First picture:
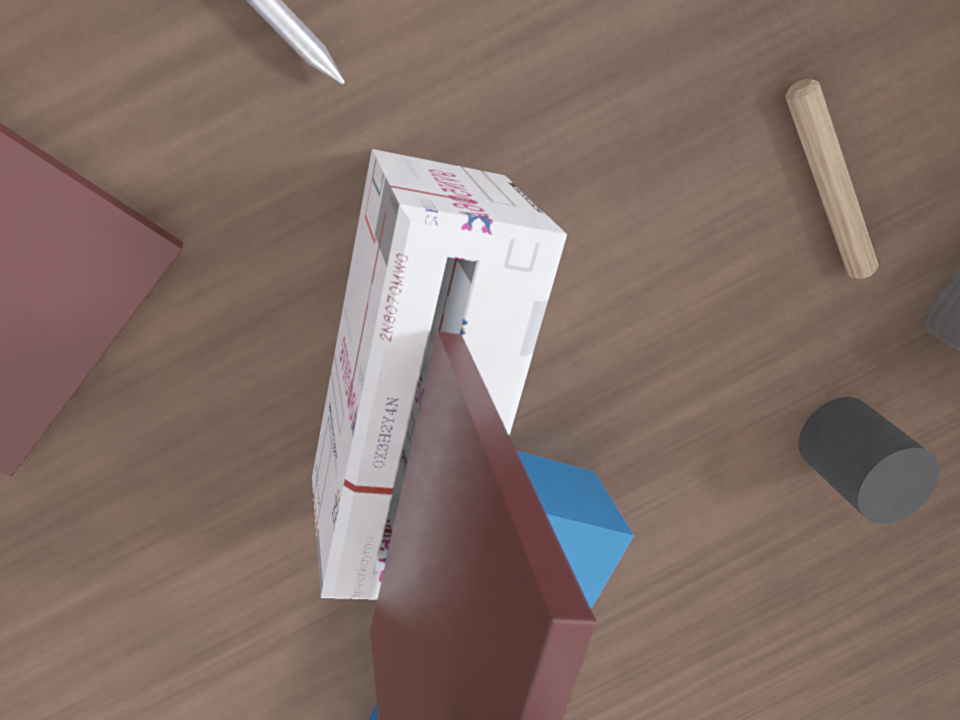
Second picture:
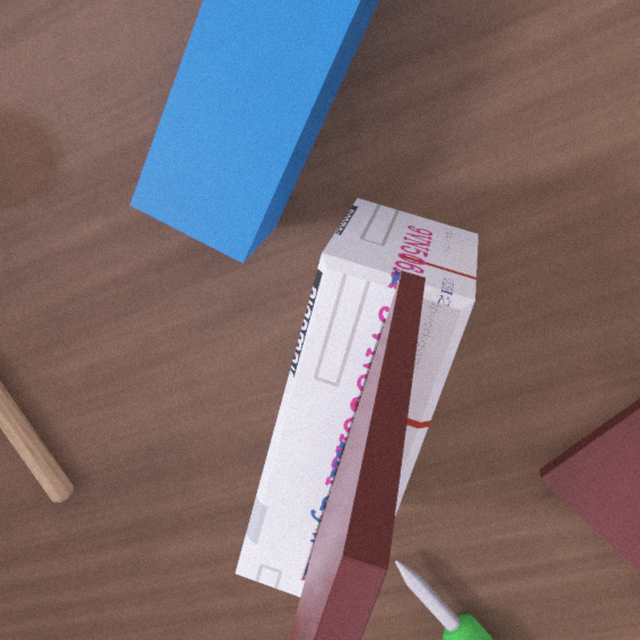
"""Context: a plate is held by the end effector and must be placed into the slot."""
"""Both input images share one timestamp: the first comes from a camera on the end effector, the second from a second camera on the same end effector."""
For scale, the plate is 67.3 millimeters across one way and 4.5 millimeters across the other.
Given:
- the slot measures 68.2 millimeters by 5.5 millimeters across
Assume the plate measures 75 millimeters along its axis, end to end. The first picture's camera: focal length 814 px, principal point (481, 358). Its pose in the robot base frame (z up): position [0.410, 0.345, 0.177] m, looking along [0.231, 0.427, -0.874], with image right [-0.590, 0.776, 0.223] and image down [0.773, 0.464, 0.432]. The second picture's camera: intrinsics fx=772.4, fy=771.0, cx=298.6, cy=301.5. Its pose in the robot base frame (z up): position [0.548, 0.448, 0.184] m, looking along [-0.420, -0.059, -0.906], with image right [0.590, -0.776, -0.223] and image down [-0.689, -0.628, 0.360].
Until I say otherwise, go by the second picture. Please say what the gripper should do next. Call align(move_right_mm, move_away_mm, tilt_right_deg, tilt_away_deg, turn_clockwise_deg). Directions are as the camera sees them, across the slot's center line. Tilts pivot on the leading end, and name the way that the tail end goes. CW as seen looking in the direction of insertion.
align(0.0, 12.6, -2, -2, 0)
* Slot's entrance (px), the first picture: (422, 429)
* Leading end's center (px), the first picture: (412, 493)
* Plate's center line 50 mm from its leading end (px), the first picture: (455, 692)
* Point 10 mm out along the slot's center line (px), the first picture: (431, 458)
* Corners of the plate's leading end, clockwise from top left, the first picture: (437, 330), (461, 334), (391, 632), (369, 631)
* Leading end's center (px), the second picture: (365, 421)
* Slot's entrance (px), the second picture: (352, 465)
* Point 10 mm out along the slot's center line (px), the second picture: (344, 492)
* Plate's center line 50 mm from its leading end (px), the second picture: (323, 610)
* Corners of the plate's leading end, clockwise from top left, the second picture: (401, 270), (425, 277), (334, 546), (315, 540)
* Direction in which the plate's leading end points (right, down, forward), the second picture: [0.19, -0.40, 0.89]
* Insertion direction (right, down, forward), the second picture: [0.22, -0.36, 0.91]
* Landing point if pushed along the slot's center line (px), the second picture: (366, 415)
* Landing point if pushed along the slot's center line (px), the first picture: (410, 485)
